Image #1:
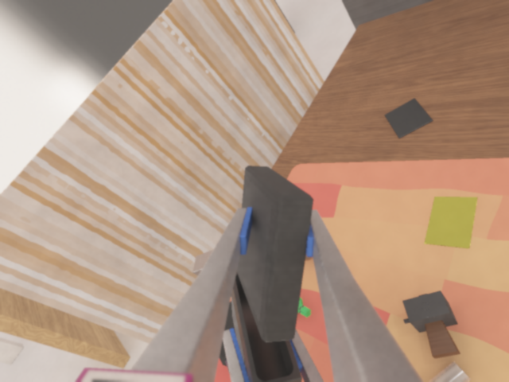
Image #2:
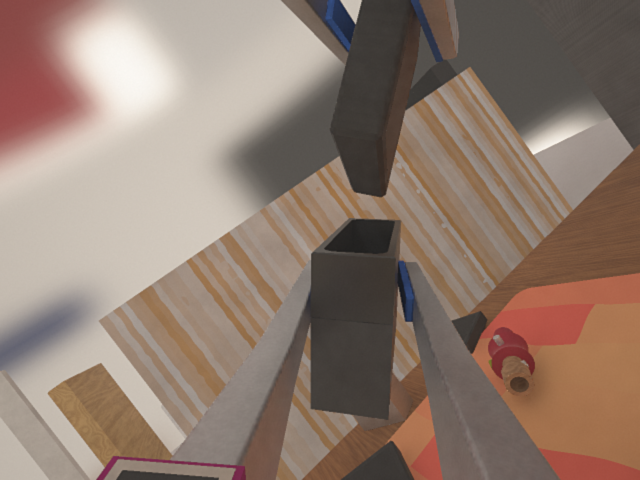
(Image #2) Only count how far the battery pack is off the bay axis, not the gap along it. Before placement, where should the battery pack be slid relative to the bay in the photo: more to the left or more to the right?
It should be slid more to the right.
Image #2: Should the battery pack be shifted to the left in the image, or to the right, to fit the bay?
It should be shifted to the right.
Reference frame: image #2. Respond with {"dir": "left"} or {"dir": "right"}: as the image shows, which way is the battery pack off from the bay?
{"dir": "left"}
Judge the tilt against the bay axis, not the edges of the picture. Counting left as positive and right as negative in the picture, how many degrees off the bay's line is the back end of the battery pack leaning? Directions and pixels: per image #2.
-11°
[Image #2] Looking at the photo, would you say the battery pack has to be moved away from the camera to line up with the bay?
Yes
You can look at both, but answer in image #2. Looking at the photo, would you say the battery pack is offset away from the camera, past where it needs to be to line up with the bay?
No
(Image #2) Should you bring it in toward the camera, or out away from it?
Out away from it
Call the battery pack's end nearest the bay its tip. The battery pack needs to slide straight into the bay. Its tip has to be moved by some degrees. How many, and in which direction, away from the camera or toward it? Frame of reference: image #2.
19 degrees, away from the camera.
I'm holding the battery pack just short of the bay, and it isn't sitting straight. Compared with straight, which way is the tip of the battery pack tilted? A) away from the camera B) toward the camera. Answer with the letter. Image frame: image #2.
B
